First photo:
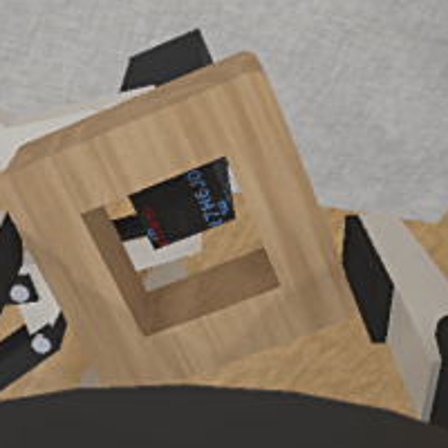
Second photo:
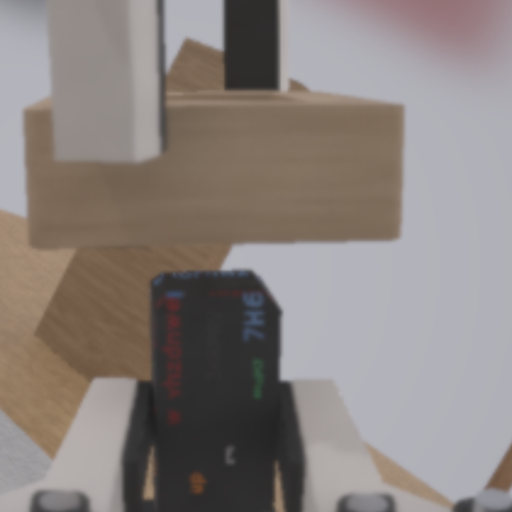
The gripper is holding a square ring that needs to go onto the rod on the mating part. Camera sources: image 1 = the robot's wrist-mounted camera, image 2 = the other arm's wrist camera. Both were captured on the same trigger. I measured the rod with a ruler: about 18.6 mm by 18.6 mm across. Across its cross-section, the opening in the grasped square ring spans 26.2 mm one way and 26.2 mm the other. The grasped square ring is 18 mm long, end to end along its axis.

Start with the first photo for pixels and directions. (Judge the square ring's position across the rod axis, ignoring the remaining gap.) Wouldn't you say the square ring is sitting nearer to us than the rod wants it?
Yes

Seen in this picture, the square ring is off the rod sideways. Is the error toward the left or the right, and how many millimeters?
Toward the right, 1.0 mm

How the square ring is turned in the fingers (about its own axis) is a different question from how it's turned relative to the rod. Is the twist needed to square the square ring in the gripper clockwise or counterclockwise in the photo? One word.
clockwise

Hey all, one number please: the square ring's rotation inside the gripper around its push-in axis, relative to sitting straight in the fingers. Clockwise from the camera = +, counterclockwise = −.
-24°

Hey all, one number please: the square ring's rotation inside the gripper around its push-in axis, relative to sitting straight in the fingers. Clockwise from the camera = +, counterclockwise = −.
-24°
